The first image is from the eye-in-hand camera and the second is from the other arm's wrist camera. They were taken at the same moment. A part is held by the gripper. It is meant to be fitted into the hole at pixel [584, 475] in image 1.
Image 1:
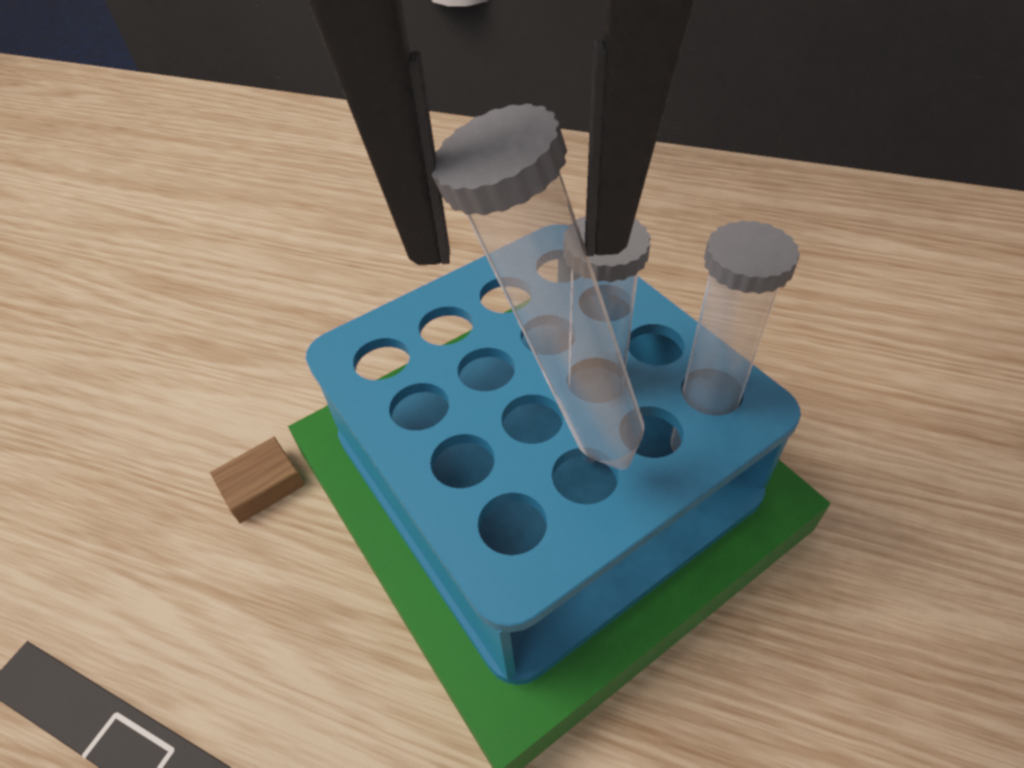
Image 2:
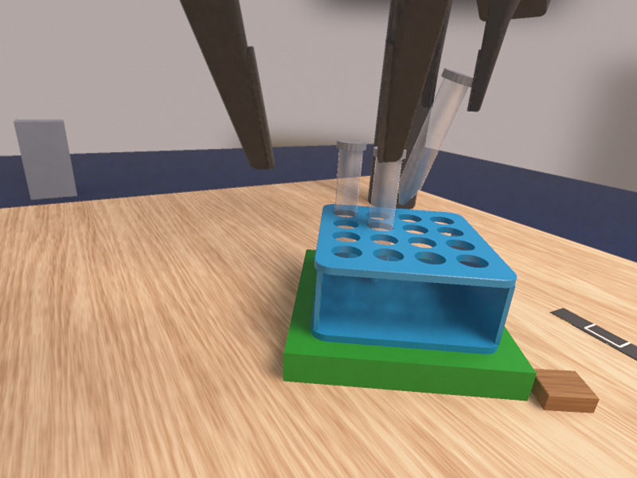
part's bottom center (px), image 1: (622, 462)
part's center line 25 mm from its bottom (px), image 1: (601, 411)
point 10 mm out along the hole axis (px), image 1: (586, 455)
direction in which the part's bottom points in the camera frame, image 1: [0.33, 0.60, 0.73]
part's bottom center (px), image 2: (401, 203)
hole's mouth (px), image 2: (409, 218)
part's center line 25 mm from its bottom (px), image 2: (413, 176)
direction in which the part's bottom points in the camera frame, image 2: [-0.29, 0.82, 0.50]
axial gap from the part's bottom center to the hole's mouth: 0.0093 m
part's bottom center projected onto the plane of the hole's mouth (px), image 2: (399, 214)
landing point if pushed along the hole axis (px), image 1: (619, 480)

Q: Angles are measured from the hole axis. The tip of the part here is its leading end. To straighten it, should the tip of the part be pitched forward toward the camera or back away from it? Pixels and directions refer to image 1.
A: The tip should be pitched forward toward the camera.

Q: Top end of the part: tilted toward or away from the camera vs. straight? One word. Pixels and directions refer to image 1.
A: toward

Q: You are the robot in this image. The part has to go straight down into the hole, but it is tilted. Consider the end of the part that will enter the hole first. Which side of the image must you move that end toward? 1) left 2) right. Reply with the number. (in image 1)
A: 1

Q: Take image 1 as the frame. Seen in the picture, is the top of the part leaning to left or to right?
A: left

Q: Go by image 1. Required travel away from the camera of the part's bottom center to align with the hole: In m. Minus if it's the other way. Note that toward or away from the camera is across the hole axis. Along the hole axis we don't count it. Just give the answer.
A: 0.0004

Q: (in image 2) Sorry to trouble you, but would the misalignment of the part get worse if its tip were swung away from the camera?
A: Yes

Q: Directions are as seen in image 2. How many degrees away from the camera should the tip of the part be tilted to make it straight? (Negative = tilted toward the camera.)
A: -6°

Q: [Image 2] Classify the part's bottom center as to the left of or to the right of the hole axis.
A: left

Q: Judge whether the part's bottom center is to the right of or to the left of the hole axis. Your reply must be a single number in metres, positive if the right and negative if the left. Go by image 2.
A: -0.0081
